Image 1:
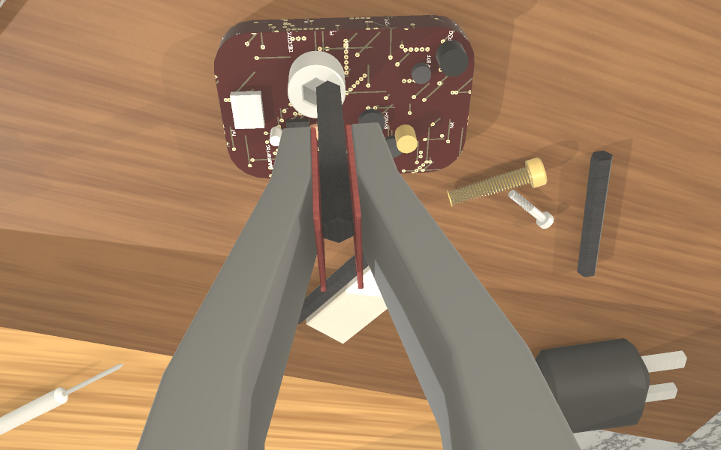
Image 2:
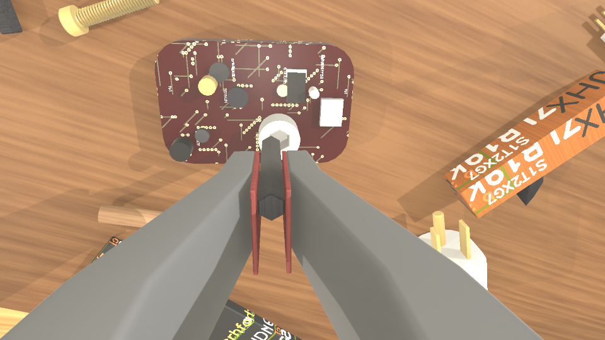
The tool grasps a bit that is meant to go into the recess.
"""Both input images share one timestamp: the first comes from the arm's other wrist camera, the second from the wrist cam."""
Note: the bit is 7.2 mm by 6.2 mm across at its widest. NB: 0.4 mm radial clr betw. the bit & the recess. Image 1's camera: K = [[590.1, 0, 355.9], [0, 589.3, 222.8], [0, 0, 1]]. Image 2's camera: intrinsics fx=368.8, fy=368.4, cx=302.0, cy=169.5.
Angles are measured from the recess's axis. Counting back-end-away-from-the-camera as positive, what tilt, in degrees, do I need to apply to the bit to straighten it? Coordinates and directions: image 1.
-5 degrees
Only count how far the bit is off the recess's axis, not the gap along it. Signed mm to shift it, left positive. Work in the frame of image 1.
3 mm
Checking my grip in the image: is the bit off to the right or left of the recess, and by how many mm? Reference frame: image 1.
Right, 3 mm
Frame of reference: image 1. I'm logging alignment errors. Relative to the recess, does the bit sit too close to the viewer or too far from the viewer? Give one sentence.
It sits too close to the viewer.
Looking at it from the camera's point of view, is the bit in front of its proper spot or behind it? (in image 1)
front
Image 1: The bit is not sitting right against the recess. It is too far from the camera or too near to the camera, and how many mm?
Too near to the camera, by 1 mm.
